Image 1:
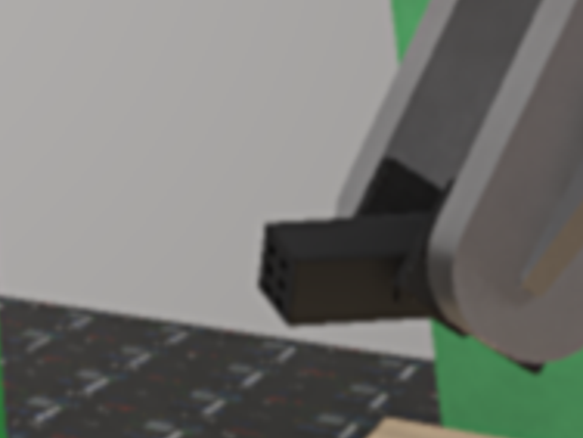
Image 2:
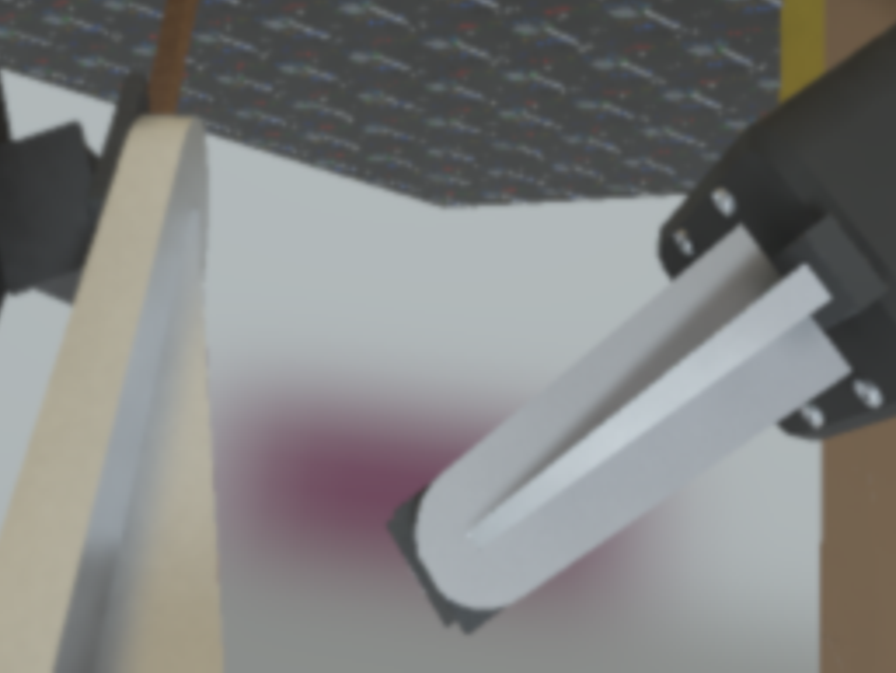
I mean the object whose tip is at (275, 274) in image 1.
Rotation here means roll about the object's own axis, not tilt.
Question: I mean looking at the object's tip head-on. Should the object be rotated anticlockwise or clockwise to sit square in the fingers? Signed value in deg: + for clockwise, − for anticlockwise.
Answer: -21.0
